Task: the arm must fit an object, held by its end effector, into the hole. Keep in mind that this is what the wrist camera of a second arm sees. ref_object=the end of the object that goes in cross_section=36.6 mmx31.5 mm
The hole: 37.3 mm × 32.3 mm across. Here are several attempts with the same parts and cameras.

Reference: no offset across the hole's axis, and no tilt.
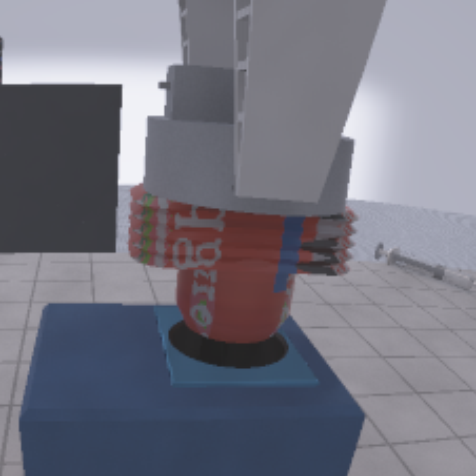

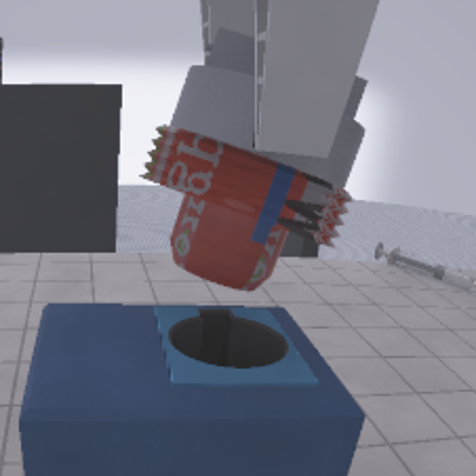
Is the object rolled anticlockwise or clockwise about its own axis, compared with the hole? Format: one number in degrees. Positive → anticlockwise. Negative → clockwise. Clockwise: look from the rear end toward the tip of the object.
-17
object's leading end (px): (214, 273)
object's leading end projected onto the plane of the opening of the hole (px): (210, 319)
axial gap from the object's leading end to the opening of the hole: 14.6 mm

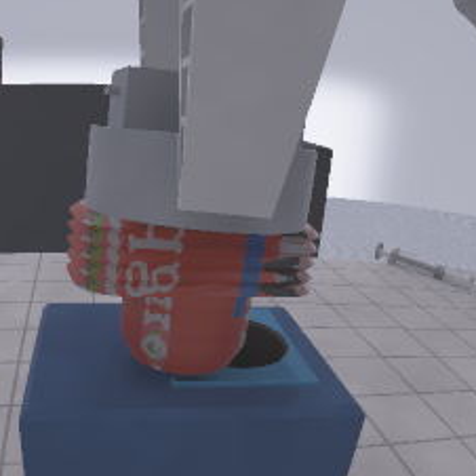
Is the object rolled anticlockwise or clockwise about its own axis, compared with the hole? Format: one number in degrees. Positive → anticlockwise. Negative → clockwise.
+11
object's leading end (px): (180, 352)
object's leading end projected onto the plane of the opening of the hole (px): (179, 359)
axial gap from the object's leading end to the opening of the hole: 2.1 mm

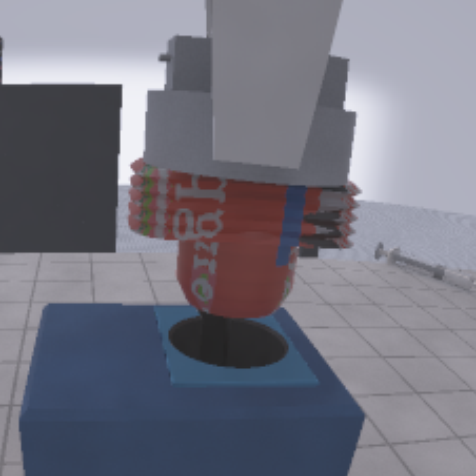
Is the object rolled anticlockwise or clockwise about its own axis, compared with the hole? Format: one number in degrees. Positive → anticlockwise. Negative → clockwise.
0
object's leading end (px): (232, 299)
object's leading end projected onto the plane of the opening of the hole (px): (227, 338)
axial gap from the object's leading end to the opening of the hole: 11.9 mm

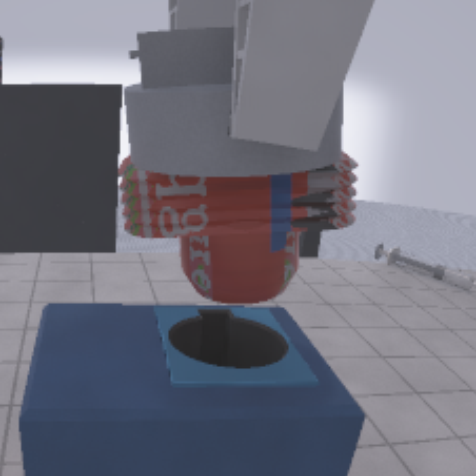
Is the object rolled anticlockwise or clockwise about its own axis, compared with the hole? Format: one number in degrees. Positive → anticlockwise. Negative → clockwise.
-7
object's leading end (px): (240, 282)
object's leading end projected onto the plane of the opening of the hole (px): (233, 336)
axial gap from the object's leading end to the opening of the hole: 16.5 mm

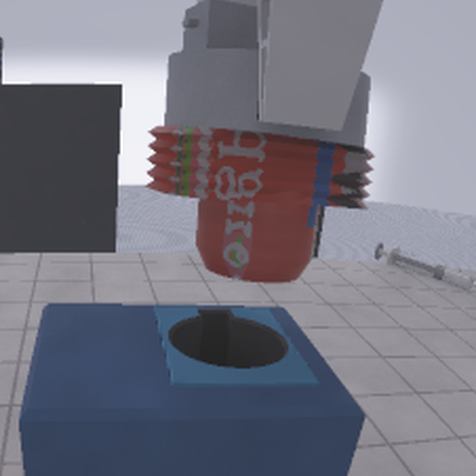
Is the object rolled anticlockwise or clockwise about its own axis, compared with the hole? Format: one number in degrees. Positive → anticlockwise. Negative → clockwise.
+12
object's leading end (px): (252, 269)
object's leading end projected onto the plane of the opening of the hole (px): (242, 339)
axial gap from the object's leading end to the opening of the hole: 20.7 mm

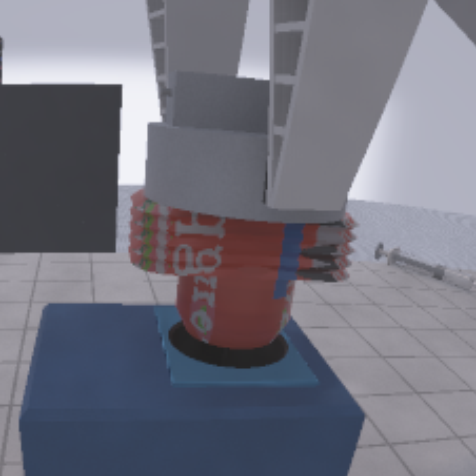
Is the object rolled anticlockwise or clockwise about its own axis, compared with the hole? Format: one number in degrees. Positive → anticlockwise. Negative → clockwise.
0
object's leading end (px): (230, 328)
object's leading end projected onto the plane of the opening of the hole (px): (229, 339)
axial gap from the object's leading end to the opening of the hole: 3.4 mm

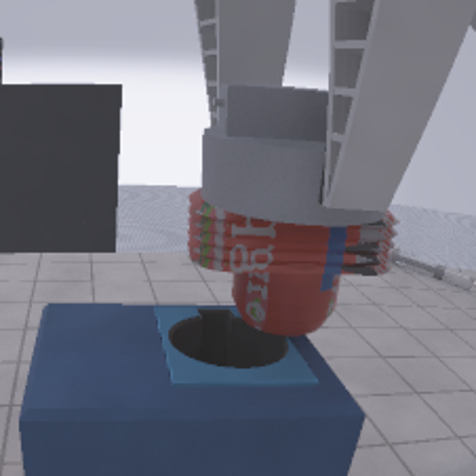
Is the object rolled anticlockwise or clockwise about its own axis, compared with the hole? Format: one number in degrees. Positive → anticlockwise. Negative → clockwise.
-4
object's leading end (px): (281, 315)
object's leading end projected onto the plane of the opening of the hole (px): (280, 325)
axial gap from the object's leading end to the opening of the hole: 3.3 mm
